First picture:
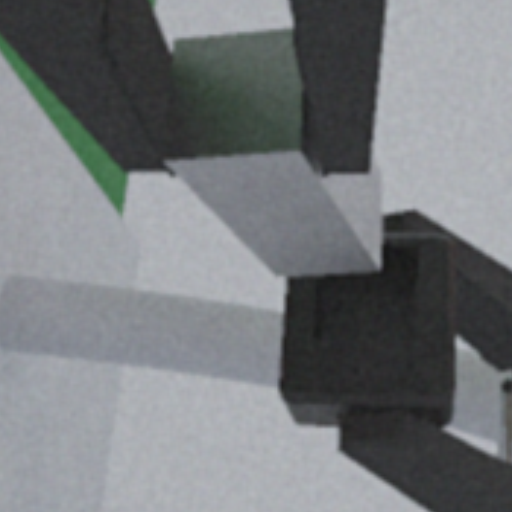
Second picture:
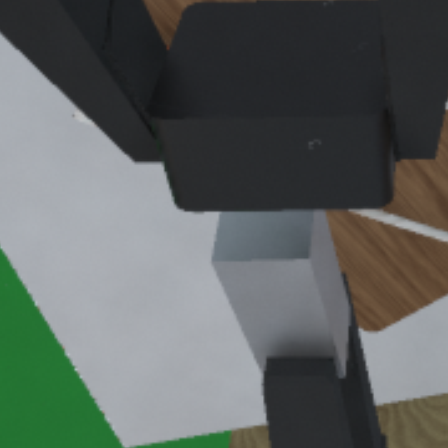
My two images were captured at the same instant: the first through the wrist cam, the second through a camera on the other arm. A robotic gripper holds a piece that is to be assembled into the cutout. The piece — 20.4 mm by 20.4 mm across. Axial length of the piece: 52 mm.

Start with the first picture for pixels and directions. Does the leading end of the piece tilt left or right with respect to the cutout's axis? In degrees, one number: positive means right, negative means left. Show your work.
Leading end at (329, 223)
50 mm back along its center line: (239, 100)
If it were straight, that would be at (297, 85)
The difference has a component of 59.7 px left
At about 6.81 px/mm, that's 59.7 / 6.81 = 8.8 mm
Its back end leans asin(8.8 / 50) = 10° that way, so its leading end points right
Answer: 10
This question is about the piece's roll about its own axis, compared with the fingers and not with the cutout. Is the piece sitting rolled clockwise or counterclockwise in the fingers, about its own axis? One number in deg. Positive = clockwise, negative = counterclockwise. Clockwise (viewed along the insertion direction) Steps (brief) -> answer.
Across its leading end, its midline runs from (277, 227) to (381, 220)
Square in the fingers, that would run from (277, 227) to (381, 220)
So it's rolled about 0°
Answer: 0
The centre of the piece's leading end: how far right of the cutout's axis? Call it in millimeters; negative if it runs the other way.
-4.6
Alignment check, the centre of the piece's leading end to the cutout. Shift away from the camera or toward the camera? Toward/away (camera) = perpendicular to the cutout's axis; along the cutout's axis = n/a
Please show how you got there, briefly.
The first picture: leading end at (329, 223), cutout at (366, 291)
The second picture: leading end at (265, 220), cutout at (268, 150)
Let g be the gap along the axis, d the offset away from the first picture's camera, and s the offset to the right in the first picture
s ≈ -4.6 mm
In the first picture it looks 13.9 mm out along the axis: 0.36 g + 0.93 d + 0.03 s = 13.9
In the second picture it looks 14.5 mm out along the axis: 0.79 g - 0.27 d + 0.54 s = 14.5
Solving: g = 23.5 mm, d = 6.0 mm
Answer: toward
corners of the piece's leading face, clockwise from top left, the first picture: (280, 179), (381, 171), (380, 270), (275, 277)
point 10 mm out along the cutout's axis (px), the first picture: (363, 273)
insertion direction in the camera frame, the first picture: [-0.02, 0.34, 0.94]
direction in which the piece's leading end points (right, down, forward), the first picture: [0.16, 0.30, 0.94]
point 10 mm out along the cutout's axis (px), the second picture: (275, 190)
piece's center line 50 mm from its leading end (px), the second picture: (306, 339)
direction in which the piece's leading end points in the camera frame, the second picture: [-0.05, -0.58, -0.81]
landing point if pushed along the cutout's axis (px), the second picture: (247, 131)
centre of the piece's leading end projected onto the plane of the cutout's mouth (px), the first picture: (339, 269)
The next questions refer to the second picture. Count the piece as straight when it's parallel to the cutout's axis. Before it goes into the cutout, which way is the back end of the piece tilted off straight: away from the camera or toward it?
The back end is tilted 9° away from the camera.
